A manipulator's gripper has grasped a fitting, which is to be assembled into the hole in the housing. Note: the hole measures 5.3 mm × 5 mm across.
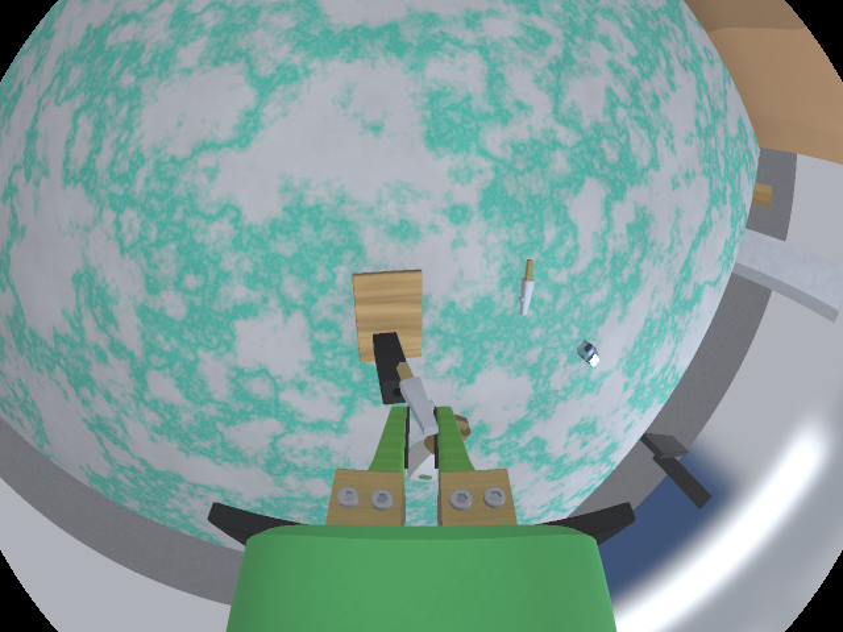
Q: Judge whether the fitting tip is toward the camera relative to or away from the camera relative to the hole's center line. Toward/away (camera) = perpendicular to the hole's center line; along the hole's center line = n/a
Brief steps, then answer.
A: Tip at (402, 366), hole at (397, 392)
Gap along the axis ≈ 10.2 mm
Pushed straight in, it lands at (398, 353)
Its miss has a component of 37.0 px toward the camera
Scale that way ≈ 1.85 px/mm
Offset = 37.0 / 1.85 = 20.0 mm
Final answer: Toward
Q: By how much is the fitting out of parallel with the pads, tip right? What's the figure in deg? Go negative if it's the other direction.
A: -16
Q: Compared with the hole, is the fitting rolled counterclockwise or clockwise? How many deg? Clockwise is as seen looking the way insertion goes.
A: Hard to tell from this view: probably between 21° clockwise and 16° counterclockwise. I'd look again from closer, or from another side.
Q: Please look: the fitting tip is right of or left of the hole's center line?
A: Right
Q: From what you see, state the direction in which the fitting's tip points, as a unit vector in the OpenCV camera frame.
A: [-0.28, -0.38, 0.88]
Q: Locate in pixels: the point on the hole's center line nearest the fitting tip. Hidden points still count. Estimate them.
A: (401, 406)
